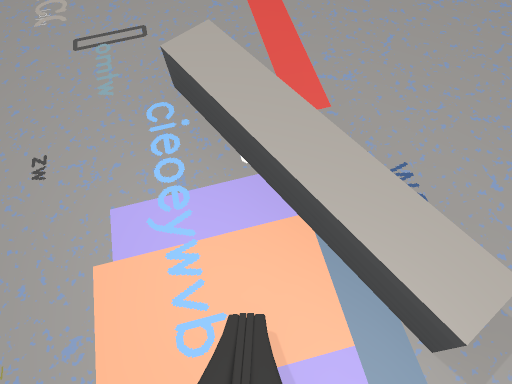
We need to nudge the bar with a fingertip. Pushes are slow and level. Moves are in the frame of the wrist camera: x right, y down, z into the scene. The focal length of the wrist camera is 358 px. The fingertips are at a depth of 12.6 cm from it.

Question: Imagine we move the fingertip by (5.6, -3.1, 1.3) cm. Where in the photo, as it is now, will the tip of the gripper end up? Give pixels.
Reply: (393, 235)

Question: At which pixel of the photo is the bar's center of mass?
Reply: (301, 157)

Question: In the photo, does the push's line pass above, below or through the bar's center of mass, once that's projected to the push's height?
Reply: Below it

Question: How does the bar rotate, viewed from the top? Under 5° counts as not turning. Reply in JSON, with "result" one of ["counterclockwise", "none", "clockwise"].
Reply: {"result": "counterclockwise"}
